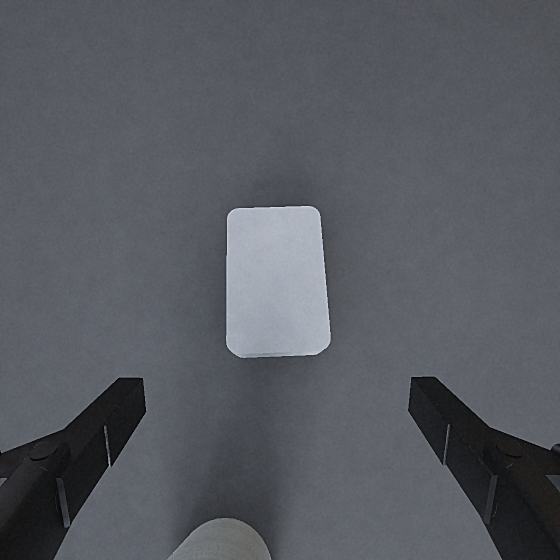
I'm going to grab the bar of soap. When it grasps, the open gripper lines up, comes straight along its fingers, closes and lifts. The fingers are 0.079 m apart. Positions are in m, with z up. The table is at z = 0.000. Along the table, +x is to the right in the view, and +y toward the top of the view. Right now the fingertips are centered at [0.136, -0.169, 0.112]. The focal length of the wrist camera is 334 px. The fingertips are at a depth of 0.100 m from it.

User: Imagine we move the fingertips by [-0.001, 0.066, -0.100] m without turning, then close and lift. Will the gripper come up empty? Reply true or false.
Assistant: false

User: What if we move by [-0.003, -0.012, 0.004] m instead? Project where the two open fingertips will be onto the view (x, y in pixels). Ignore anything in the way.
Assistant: [121, 442] and [408, 440]

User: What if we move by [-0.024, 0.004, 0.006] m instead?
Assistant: [54, 380] and [332, 379]
